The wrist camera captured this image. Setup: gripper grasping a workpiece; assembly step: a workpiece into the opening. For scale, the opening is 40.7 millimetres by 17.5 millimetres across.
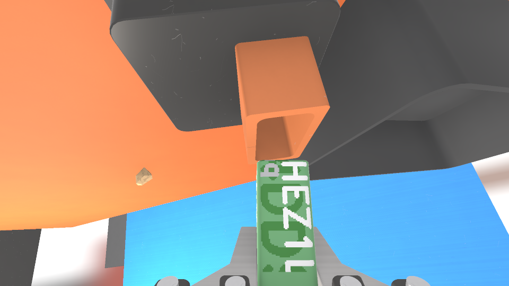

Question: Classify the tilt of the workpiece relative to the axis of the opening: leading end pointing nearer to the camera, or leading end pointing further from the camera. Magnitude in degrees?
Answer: nearer, 1°

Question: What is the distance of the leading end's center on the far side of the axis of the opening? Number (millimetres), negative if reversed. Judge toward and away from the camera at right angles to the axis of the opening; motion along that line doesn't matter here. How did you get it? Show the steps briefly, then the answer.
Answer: Leading end at (277, 172), opening at (279, 142)
Gap along the axis ≈ 9.8 mm
Pushed straight in, it lands at (272, 148)
Its miss has a component of 4.9 px further from the camera
Scale that way ≈ 0.89 px/mm
Offset = 4.9 / 0.89 = 5.5 mm
Final answer: 5.5

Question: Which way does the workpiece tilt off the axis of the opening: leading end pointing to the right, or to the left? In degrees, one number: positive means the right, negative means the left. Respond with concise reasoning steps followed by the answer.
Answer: Leading end at (277, 172)
30 mm back along its center line: (280, 261)
If it were straight, that would be at (293, 261)
The difference has a component of 13.8 px to the left
At about 3.03 px/mm, that's 13.8 / 3.03 = 4.6 mm
Its rear end leans asin(4.6 / 30) = 9° that way, so its leading end points to the right
Final answer: 9

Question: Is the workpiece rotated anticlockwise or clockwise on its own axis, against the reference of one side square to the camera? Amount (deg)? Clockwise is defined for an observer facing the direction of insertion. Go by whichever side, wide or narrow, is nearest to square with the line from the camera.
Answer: clockwise, 6°
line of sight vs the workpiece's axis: 78°
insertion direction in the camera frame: [-0.15, -0.92, 0.36]
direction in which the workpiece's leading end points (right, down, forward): [0.00, -0.95, 0.33]
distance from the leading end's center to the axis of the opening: 6.3 mm
